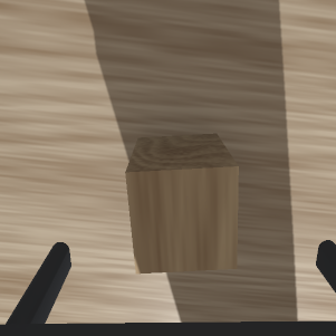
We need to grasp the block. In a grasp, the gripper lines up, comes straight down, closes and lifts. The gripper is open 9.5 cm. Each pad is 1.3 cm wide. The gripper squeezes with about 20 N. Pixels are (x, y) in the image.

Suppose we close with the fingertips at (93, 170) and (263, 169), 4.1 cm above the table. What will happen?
It's held firmly, and lifts cleanly.
